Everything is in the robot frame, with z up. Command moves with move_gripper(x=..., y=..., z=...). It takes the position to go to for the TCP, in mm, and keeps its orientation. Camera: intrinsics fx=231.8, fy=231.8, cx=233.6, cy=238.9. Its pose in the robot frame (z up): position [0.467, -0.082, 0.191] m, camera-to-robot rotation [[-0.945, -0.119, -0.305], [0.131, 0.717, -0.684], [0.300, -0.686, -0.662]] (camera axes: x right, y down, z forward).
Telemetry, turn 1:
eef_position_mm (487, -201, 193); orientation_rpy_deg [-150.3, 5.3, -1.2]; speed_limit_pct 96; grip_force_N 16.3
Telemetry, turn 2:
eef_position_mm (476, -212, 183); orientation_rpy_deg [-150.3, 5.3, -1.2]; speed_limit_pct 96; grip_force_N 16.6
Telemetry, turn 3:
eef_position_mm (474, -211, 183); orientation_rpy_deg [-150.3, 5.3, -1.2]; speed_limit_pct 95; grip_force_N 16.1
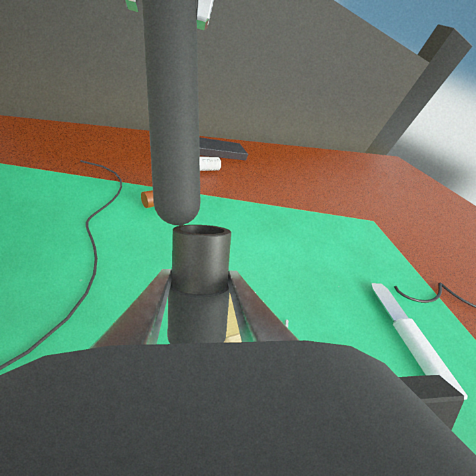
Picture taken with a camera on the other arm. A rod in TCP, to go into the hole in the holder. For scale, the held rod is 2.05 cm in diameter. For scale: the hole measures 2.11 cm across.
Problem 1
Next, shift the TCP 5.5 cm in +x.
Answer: move_gripper(x=529, y=-211, z=183)
